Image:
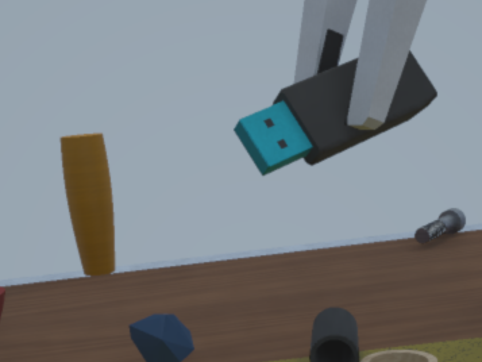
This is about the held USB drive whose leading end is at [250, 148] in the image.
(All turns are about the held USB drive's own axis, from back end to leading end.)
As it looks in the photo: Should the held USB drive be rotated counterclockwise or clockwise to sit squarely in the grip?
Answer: Clockwise
